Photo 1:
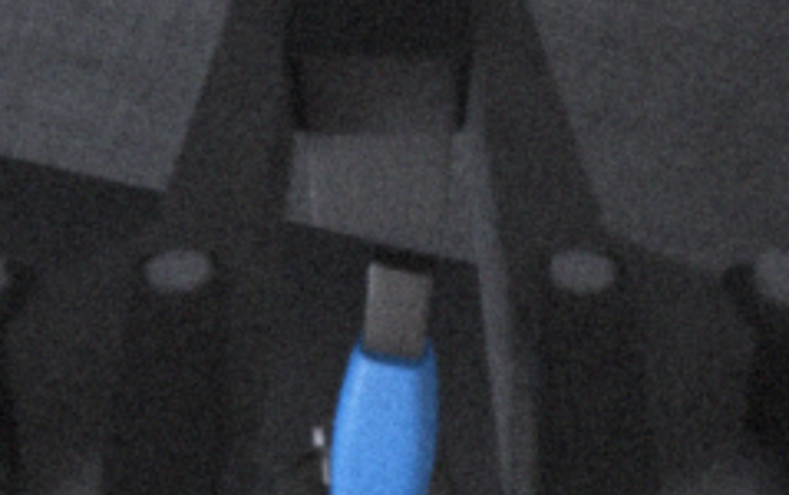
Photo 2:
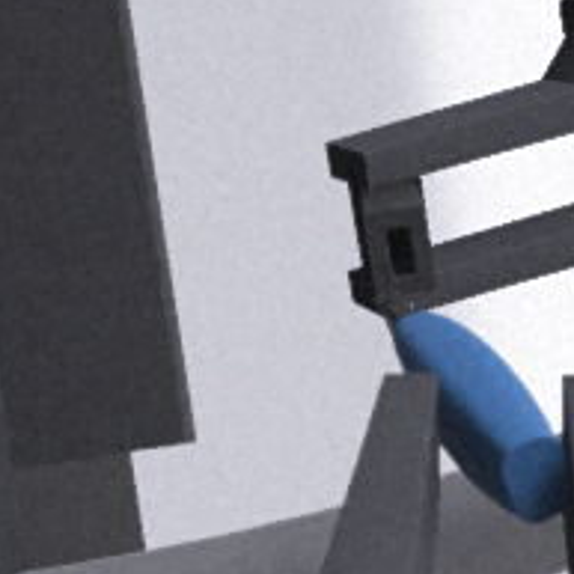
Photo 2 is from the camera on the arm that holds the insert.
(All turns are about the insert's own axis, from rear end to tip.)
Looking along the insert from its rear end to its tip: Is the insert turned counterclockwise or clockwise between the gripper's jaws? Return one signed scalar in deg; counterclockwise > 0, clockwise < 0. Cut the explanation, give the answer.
19.2
